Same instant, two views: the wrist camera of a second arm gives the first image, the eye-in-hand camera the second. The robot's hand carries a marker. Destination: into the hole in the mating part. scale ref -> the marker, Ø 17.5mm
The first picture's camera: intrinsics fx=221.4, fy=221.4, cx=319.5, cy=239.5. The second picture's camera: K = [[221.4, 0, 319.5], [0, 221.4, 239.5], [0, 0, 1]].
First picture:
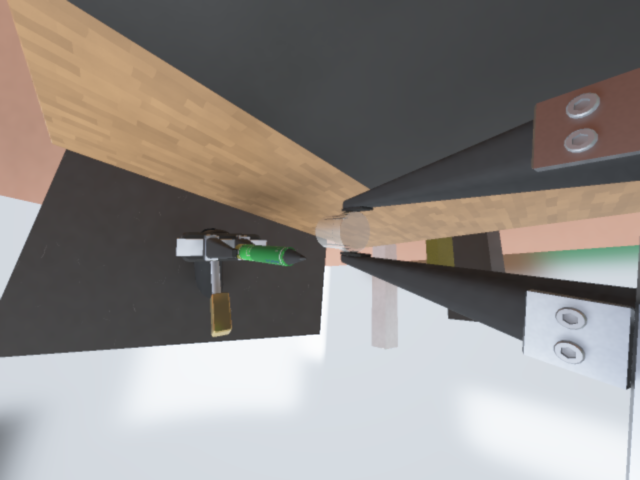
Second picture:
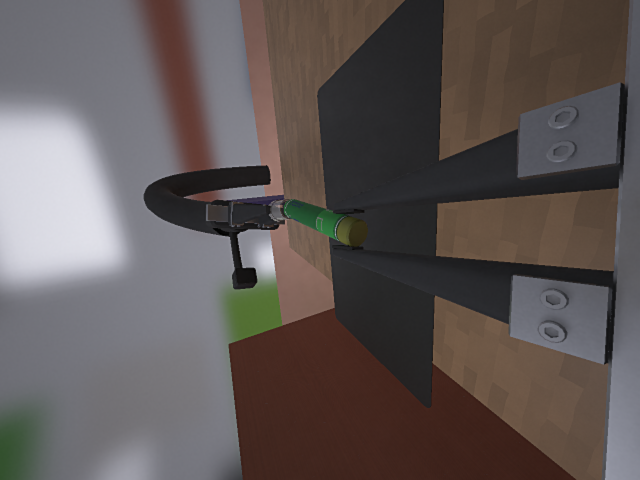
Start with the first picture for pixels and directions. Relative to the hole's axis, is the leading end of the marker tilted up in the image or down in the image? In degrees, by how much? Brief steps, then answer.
Leading end at (306, 258)
50 mm back along its center line: (270, 254)
If it were straight, that would be at (281, 253)
The difference has a component of 1.8 px down in the image
At about 0.99 px/mm, that's 1.8 / 0.99 = 1.8 mm
Its back end leans asin(1.8 / 50) = 2° that way, so its leading end points up in the image
=> 2 deg up
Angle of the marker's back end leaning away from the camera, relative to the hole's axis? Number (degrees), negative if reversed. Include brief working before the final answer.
Leading end at (306, 258)
50 mm back along its center line: (270, 254)
If it were straight, that would be at (281, 253)
The difference has a component of 11.6 px toward the camera
At about 0.92 px/mm, that's 11.6 / 0.92 = 12.6 mm
Its back end leans asin(12.6 / 50) = 15° that way, so its leading end points away from the camera
=> -15
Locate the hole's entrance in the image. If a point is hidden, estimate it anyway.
(328, 231)
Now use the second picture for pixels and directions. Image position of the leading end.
(282, 204)
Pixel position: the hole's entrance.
(288, 209)
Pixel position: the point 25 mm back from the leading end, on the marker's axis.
(294, 209)
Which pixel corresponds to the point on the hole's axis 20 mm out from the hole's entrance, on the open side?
(297, 207)
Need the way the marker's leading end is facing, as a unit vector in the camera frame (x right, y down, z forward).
[-0.55, -0.29, 0.78]
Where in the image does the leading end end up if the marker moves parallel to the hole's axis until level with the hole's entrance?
(270, 207)
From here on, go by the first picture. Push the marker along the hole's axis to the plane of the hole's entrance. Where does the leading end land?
(327, 262)
